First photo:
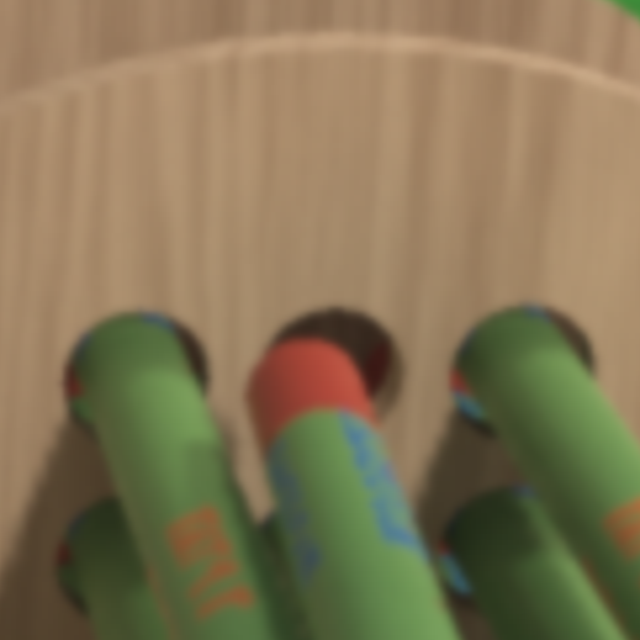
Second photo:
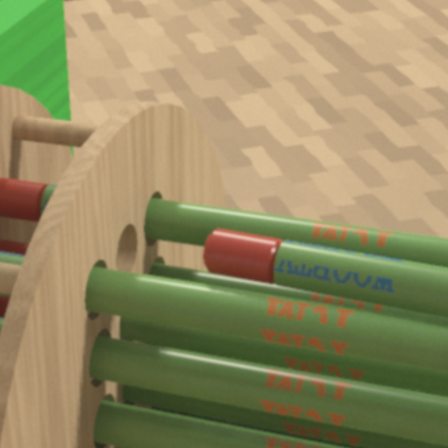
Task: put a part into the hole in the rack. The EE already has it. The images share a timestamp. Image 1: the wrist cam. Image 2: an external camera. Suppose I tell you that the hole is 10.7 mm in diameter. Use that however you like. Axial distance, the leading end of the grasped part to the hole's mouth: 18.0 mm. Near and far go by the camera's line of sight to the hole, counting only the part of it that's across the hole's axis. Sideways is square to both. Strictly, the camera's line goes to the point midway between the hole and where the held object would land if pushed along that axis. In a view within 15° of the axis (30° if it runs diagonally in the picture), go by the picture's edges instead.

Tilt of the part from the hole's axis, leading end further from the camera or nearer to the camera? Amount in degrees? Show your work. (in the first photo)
If it were straight, the part would be seen about 25° from end-on
It's seen about 23° from end-on
Its rear end leans 25 - 23 = 2° nearer to the camera, so its leading end points further from the camera
=> 2° further
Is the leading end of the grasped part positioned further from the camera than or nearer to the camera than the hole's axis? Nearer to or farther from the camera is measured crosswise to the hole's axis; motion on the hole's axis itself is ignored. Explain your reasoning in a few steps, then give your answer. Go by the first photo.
The first photo: leading end at x=300, y=389, hole at x=330, y=377
The second photo: leading end at x=209, y=250, hole at x=126, y=252
Let g be the gap along the axis, d the offset away from the first photo's camera, and s the offset to the right in the first photo
s ≈ -2.2 mm
In the first photo it looks -0.2 mm out along the axis: 0.42 g + 0.91 d + 0.01 s = -0.2
In the second photo it looks 14.0 mm out along the axis: 0.94 g + 0.29 d + 0.18 s = 14.0
Solving: g = 17.9 mm, d = -8.5 mm
=> Nearer
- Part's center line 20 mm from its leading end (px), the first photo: x=341, y=510
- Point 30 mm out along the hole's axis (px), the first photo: x=423, y=552
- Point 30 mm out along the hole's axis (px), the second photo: x=286, y=277
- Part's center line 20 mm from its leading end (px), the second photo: x=321, y=270
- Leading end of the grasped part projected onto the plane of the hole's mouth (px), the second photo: x=112, y=235
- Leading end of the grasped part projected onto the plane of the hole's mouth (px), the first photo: x=252, y=293
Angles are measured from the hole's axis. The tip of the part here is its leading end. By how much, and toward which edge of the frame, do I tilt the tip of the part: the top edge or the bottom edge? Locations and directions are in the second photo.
2° toward the bottom edge
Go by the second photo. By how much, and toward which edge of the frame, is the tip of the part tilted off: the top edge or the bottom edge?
2° toward the top edge
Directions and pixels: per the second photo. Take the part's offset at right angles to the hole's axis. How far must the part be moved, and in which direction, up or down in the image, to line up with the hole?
2.6 mm down
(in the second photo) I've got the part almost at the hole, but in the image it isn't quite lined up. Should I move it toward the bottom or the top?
bottom
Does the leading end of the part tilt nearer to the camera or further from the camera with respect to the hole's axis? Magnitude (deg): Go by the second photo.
4° further
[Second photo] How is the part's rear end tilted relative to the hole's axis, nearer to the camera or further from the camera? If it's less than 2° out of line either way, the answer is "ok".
Nearer
